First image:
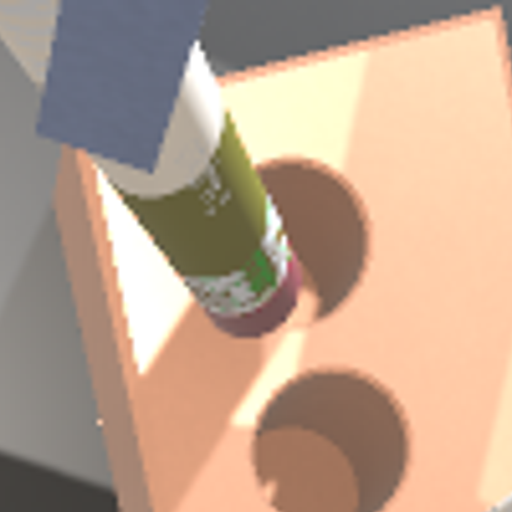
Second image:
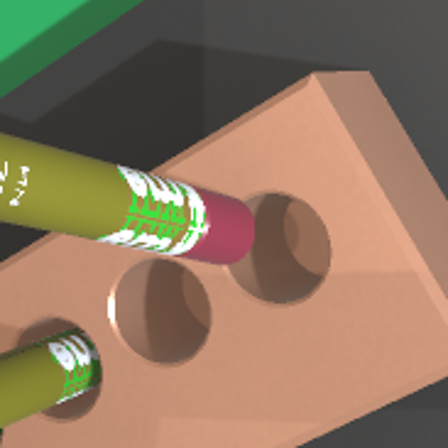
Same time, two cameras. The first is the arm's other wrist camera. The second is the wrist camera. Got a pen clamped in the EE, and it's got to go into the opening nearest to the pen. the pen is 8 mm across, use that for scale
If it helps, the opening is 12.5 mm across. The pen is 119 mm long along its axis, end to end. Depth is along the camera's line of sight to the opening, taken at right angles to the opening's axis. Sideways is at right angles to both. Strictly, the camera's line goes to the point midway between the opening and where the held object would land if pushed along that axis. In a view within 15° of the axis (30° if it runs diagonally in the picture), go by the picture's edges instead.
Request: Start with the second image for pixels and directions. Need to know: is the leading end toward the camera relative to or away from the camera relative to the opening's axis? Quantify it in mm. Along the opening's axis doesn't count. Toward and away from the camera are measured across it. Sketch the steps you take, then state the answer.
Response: The second image: leading end at [228, 231], opening at [273, 248]
The first image: leading end at [252, 288], opening at [289, 244]
Let g be the gap along the axis, d the offset away from the second image's camera, and s the offset downward in the second image
s ≈ -3.3 mm
In the second image it looks 4.1 mm out along the axis: 0.36 g + 0.93 d + 0.03 s = 4.1
In the first image it looks -4.1 mm out along the axis: 0.31 g - 0.82 d + 0.49 s = -4.1
Solving: g = 1.9 mm, d = 3.8 mm
So: Away, 3.8 mm
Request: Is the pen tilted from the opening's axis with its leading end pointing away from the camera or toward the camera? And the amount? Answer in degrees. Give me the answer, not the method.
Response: Toward, 4 degrees
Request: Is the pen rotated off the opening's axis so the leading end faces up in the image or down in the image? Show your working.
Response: Leading end at [228, 231]
30 mm back along its center line: [75, 195]
If it were straight, that would be at [112, 264]
The difference has a component of 78.0 px up in the image
At about 10.32 px/mm, that's 78.0 / 10.32 = 7.6 mm
Its rear end leans asin(7.6 / 30) = 15° that way, so its leading end points down in the image
So: Down
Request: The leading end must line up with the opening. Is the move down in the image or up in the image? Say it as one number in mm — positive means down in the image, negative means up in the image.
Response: 3.3
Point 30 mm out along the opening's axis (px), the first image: [361, 111]
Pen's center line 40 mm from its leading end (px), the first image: [182, 170]
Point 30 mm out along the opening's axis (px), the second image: [164, 285]
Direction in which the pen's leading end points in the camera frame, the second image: [0.65, 0.21, 0.73]
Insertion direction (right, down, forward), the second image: [0.54, 0.00, 0.84]
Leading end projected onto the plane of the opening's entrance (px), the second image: [234, 229]
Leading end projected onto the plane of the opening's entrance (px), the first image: [248, 294]
